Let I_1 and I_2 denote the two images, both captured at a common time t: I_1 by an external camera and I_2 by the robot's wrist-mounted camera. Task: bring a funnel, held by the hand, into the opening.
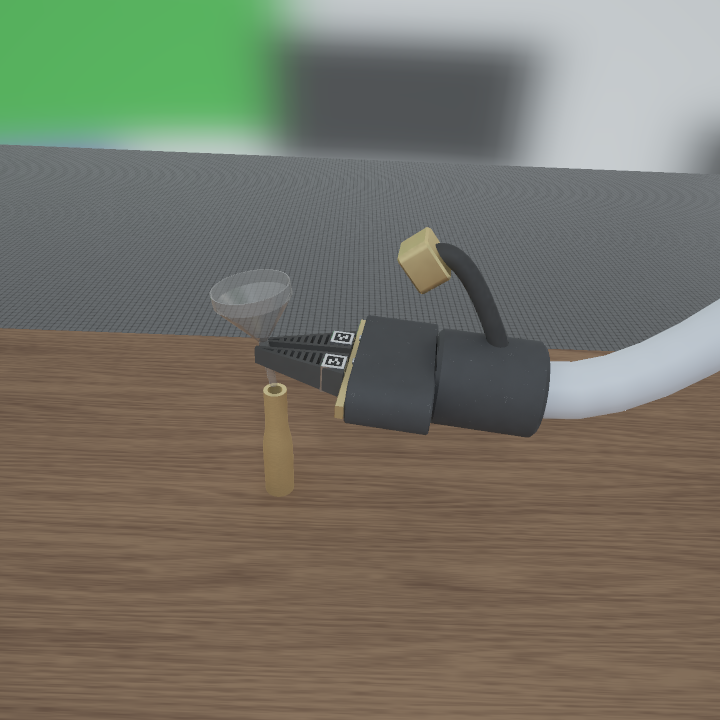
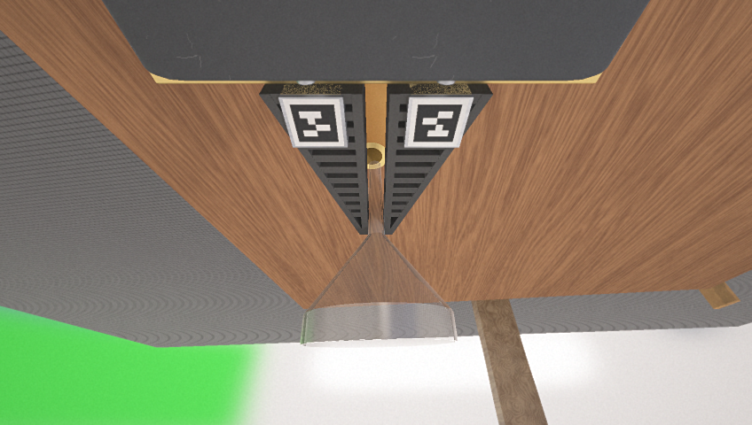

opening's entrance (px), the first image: (275, 389)
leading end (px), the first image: (273, 384)
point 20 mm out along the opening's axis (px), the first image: (273, 368)
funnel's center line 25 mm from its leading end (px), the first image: (267, 358)
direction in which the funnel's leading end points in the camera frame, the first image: [0.11, 0.84, 0.53]
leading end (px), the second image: (374, 164)
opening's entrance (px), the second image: (371, 156)
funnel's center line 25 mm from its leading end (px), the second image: (375, 205)
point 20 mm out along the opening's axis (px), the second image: (371, 183)
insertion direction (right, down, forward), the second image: [0.00, -0.79, 0.61]
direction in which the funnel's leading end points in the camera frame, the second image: [-0.02, -0.87, 0.48]
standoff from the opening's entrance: 6.1 mm
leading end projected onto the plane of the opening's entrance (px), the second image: (374, 156)
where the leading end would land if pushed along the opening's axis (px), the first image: (274, 390)
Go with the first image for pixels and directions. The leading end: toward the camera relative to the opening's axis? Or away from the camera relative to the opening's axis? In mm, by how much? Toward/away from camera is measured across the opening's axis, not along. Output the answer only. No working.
1.6 mm toward
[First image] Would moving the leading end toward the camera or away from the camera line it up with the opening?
away
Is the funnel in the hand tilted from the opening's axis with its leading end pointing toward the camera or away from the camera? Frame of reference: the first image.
toward
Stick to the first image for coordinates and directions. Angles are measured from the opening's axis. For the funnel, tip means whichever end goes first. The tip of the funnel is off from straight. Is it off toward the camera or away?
toward
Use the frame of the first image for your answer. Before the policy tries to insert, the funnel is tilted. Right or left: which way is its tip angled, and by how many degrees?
Right, 8.6 degrees
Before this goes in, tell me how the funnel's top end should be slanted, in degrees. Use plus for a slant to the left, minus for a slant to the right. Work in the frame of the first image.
-8.6°
